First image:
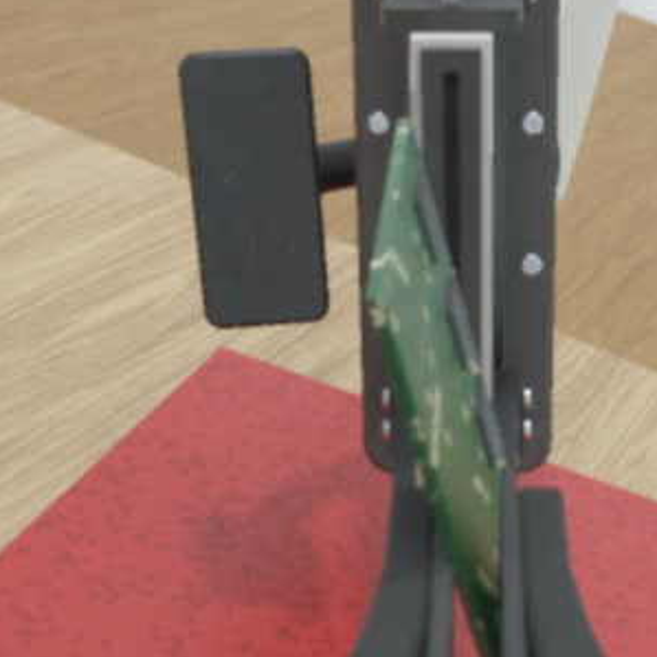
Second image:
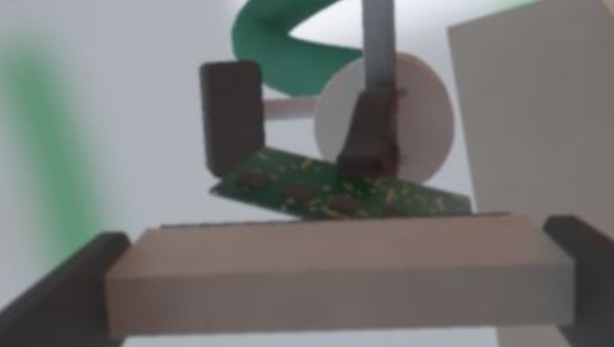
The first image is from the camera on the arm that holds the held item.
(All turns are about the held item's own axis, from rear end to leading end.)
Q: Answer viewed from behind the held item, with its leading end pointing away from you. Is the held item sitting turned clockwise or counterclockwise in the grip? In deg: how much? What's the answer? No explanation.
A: 15° counterclockwise
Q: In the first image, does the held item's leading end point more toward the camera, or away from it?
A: Away
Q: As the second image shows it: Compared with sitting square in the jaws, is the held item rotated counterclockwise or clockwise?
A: Clockwise
